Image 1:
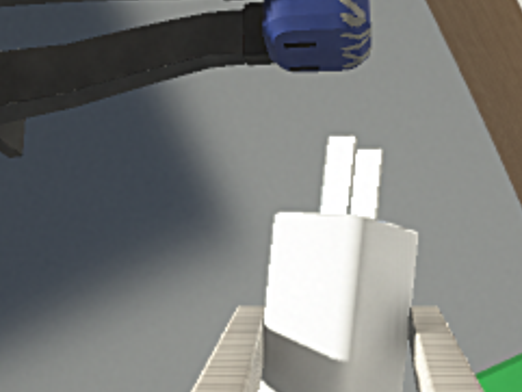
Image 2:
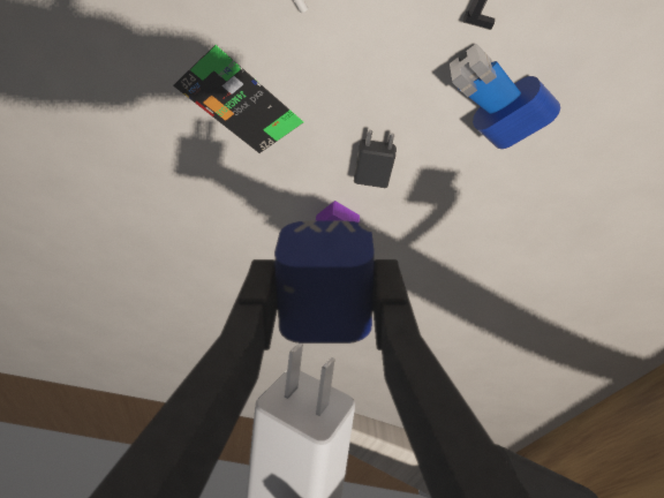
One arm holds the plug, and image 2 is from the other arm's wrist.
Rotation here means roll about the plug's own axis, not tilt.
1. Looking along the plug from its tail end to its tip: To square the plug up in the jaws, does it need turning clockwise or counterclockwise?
Clockwise
